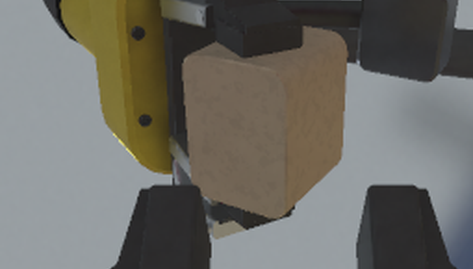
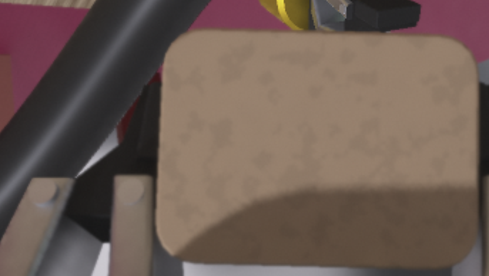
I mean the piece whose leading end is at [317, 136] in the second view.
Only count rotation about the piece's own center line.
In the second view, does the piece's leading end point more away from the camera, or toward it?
Away
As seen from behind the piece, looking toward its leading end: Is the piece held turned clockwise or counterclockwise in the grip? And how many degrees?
2° clockwise
